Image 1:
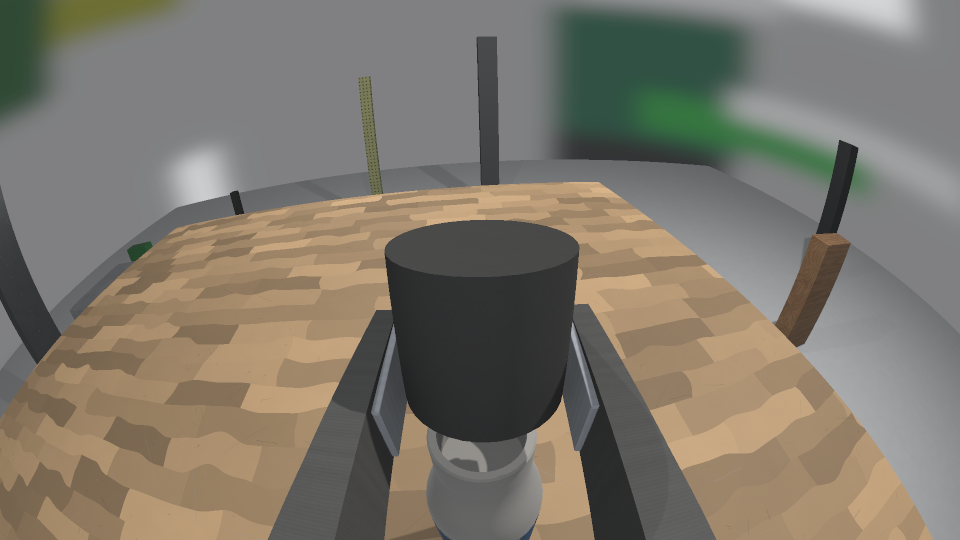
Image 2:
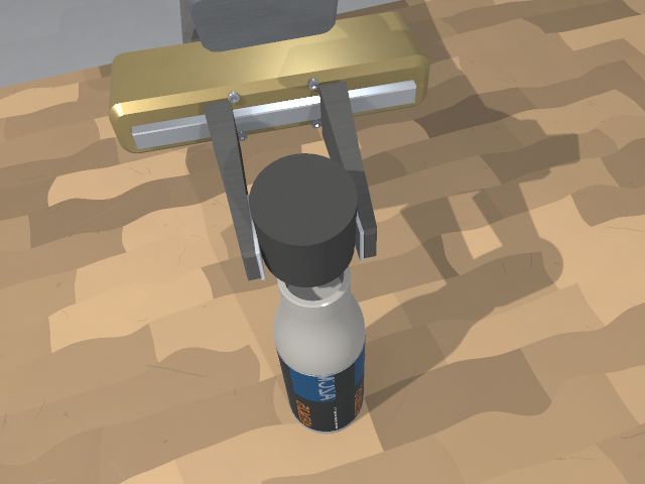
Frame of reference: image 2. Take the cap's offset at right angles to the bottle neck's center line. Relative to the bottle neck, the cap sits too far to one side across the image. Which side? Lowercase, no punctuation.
left

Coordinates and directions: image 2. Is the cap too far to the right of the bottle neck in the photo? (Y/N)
N

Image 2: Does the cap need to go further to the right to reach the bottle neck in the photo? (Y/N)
Y

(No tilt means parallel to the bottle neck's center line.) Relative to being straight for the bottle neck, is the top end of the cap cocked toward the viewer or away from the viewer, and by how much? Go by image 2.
Toward the viewer, 10°
